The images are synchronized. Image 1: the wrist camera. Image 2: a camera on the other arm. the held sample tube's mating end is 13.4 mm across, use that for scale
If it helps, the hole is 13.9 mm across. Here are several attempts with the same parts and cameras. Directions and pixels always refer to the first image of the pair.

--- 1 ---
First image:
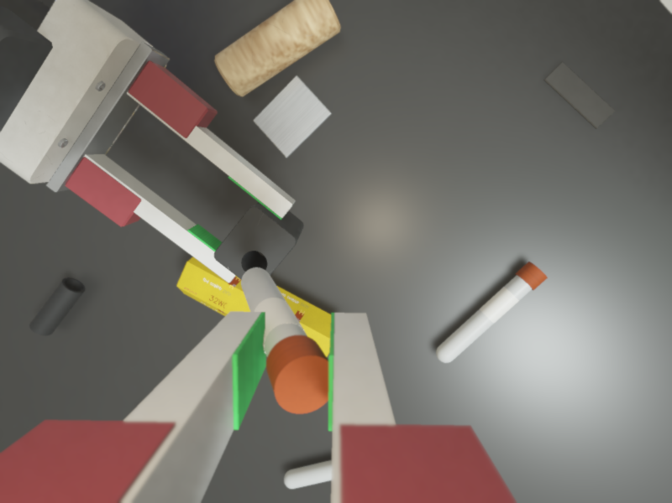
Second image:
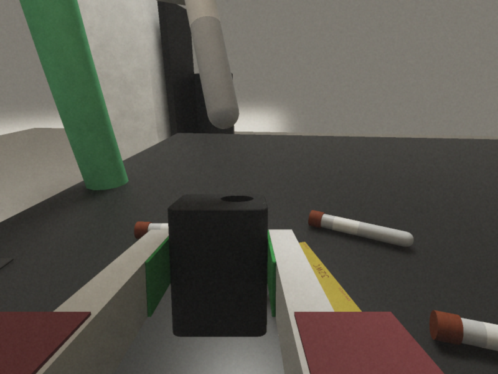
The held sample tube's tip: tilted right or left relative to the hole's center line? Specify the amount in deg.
Left, 19.1°

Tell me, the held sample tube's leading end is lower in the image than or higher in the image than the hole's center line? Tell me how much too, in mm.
Higher, 1 mm

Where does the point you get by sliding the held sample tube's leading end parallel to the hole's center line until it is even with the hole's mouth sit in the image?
[265, 261]

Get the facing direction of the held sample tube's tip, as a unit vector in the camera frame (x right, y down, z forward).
[-0.32, -0.23, 0.92]

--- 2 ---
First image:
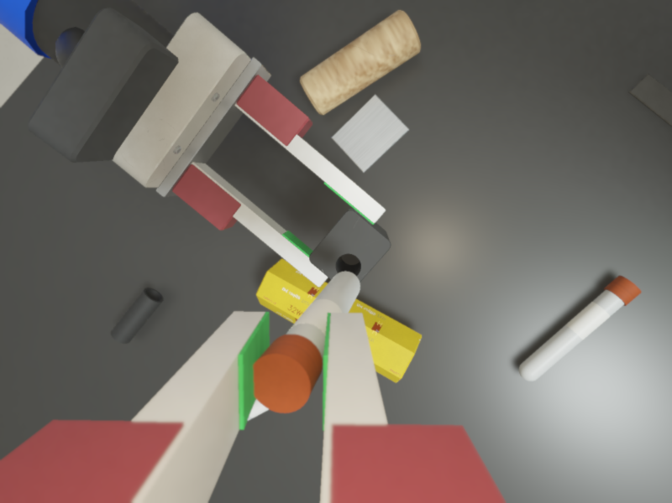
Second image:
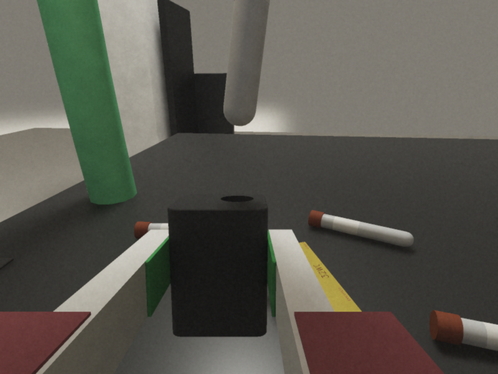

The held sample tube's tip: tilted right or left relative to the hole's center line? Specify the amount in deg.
Right, 7.5°

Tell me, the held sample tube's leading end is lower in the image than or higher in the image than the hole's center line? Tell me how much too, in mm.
Lower, 2 mm

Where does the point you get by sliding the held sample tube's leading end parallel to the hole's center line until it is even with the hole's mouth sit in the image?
[351, 269]

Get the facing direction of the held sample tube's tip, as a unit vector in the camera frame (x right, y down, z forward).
[0.21, -0.20, 0.96]

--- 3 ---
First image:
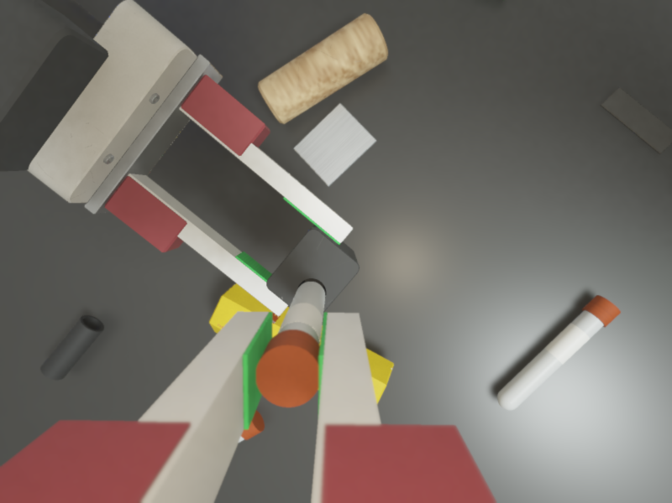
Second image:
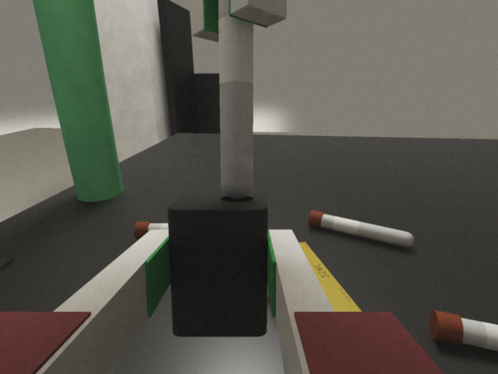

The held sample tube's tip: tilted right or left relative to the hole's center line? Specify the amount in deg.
0.0°

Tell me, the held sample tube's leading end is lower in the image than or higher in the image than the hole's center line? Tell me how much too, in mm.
0 mm

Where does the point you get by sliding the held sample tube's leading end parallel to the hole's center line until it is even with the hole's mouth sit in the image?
[311, 292]

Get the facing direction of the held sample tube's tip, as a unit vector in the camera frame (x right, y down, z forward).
[0.00, -0.12, 0.99]
